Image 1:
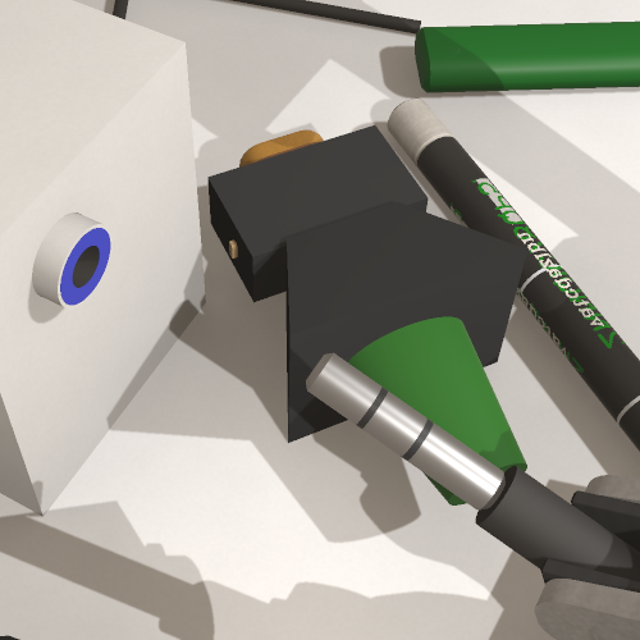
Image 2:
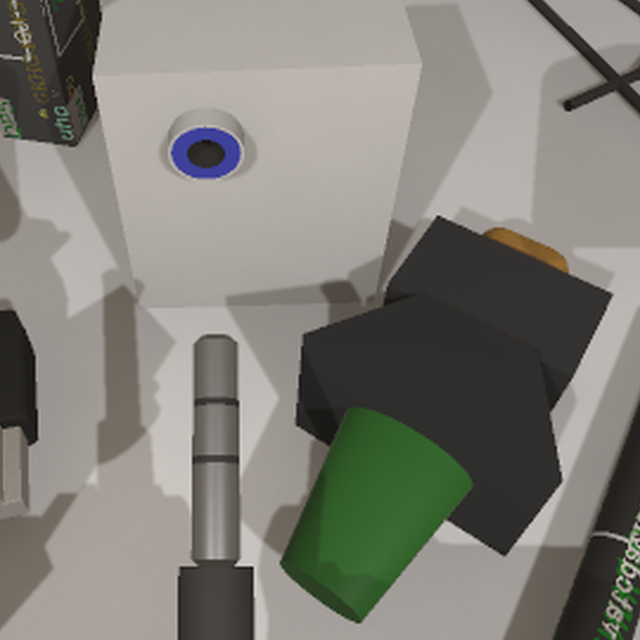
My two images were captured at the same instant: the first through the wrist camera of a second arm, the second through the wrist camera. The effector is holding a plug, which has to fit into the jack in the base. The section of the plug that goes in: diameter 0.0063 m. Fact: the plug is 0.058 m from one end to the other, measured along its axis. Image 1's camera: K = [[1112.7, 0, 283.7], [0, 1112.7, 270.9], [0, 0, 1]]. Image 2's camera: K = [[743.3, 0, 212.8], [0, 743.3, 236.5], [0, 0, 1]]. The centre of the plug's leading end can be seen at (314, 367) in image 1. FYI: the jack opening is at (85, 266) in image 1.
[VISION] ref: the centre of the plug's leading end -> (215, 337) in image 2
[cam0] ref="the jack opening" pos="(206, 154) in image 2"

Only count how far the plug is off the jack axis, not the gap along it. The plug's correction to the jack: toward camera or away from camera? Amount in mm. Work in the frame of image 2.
Toward camera, 1 mm.
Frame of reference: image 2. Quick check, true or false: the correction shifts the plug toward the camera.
True
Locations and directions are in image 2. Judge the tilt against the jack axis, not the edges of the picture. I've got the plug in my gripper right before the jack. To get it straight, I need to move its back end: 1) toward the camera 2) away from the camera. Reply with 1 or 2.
1
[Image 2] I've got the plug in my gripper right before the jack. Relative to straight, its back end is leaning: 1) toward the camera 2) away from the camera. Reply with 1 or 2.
2
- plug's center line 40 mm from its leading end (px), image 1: (557, 537)
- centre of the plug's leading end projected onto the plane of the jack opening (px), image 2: (214, 159)
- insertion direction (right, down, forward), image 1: [-0.87, -0.38, 0.30]
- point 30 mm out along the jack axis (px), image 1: (264, 348)
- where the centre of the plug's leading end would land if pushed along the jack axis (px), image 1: (92, 266)
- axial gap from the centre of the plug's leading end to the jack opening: 37 mm
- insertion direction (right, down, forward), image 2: [0.00, -0.76, 0.66]
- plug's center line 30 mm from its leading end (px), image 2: (216, 566)
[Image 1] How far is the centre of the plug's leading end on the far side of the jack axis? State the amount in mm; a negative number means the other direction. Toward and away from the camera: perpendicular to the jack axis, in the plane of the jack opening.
2
